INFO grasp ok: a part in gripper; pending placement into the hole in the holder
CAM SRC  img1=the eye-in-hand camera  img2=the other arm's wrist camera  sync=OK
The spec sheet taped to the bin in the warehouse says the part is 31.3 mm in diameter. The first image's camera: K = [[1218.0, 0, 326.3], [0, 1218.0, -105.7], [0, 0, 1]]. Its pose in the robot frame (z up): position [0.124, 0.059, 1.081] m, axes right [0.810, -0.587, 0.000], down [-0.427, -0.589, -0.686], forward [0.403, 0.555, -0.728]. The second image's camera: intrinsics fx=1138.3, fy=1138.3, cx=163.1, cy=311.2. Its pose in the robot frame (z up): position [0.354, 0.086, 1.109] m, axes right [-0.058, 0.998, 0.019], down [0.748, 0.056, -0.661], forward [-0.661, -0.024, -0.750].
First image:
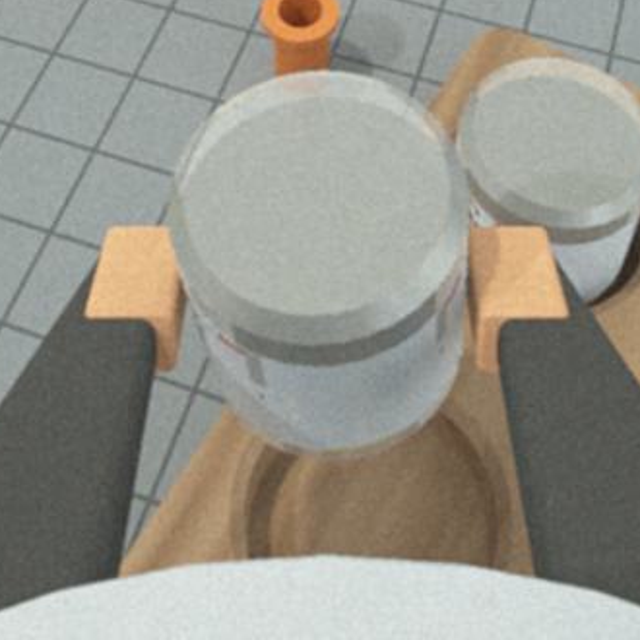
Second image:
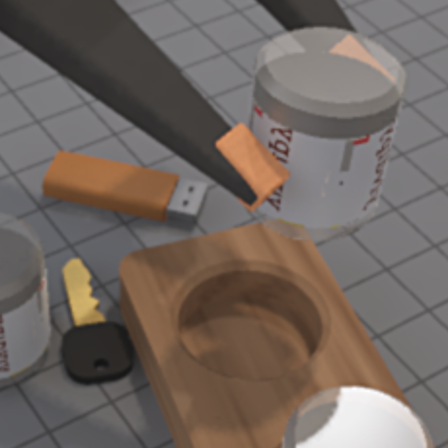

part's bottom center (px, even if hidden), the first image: (335, 334)
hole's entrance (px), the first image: (371, 509)
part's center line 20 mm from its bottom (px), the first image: (325, 260)
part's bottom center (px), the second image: (306, 200)
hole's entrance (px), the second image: (250, 317)
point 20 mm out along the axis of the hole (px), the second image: (256, 262)
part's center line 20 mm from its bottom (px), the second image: (319, 128)
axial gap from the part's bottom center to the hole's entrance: 41.6 mm
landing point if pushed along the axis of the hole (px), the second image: (287, 320)
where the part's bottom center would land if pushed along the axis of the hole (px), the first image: (334, 452)
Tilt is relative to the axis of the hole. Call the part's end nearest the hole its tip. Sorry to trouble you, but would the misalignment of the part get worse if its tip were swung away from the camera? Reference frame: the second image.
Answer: No
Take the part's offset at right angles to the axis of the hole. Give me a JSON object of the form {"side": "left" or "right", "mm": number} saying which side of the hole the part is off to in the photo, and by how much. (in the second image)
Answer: {"side": "right", "mm": 9.4}
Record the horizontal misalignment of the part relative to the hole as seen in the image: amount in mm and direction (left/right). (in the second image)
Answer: 9.4 mm right
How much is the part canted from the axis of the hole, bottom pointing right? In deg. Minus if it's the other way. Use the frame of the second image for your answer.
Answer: -1
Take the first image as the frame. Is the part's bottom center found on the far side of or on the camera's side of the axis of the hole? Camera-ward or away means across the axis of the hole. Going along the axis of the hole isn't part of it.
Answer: far side
